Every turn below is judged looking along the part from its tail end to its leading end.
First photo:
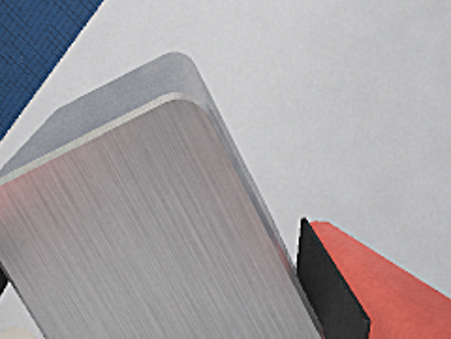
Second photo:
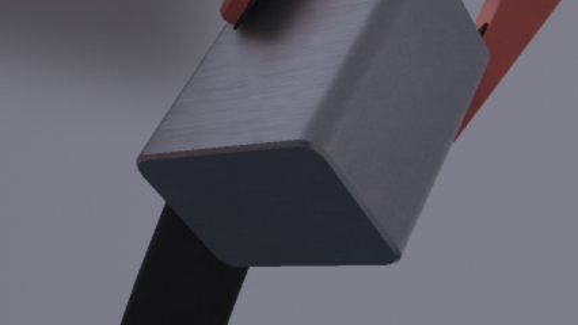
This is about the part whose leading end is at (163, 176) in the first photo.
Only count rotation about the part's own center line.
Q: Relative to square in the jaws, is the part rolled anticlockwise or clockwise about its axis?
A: Anticlockwise
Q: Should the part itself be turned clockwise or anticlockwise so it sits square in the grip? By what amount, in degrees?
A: 31 degrees clockwise
